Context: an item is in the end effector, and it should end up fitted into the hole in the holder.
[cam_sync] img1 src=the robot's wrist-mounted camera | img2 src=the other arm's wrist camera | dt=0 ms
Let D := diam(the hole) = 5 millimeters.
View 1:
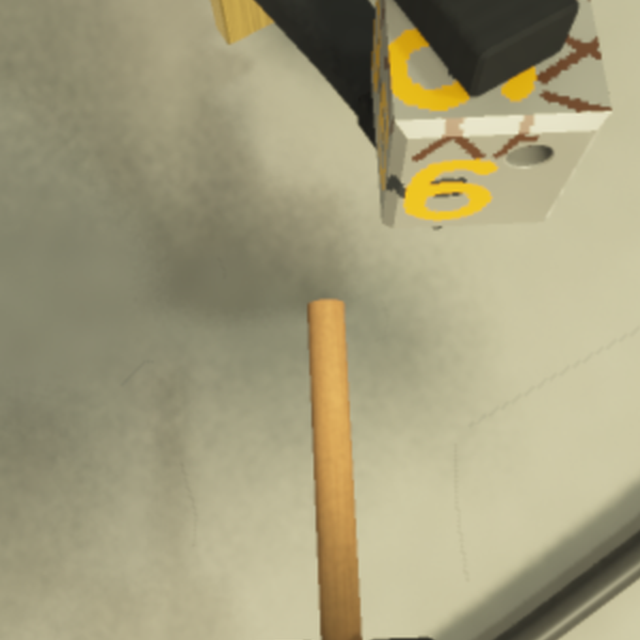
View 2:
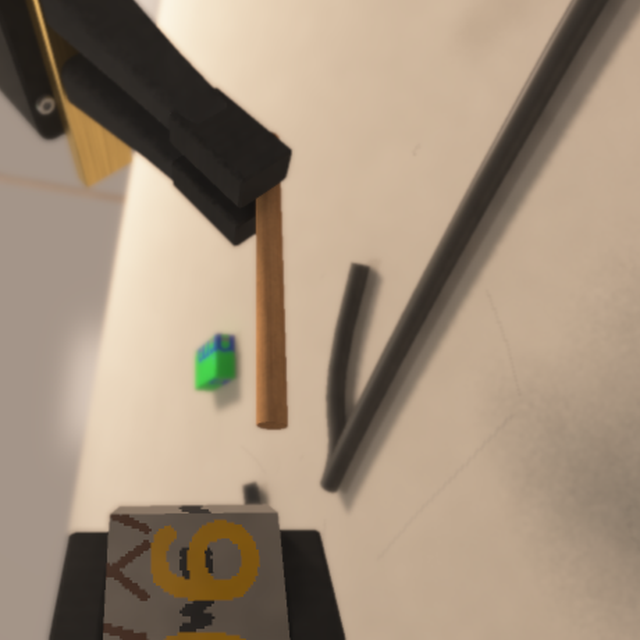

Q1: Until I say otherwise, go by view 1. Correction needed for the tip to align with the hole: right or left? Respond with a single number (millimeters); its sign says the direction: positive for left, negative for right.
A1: -25

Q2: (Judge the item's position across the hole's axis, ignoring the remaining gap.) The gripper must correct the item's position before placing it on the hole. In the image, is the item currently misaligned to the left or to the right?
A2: To the left

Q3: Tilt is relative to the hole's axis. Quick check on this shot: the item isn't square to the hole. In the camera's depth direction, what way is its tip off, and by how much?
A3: Toward the camera, 5°

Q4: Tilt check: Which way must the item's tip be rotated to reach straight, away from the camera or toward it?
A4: The tip must be rotated 5° away from the camera.

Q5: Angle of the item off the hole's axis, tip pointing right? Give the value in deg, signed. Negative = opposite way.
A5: 0

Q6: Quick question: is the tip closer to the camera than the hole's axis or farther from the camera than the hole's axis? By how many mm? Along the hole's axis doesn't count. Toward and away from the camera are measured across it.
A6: 15 mm farther

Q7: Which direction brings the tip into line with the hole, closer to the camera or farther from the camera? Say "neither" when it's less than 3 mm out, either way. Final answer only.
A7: closer
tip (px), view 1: (325, 304)
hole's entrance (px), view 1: (529, 157)
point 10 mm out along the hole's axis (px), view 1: (541, 241)
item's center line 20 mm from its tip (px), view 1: (333, 465)
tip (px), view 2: (272, 425)
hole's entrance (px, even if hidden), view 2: (157, 514)
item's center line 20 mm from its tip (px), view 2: (270, 307)
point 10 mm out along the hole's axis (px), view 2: (158, 457)
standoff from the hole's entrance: 10 mm
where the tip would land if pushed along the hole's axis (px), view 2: (278, 496)
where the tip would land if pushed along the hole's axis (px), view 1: (322, 232)
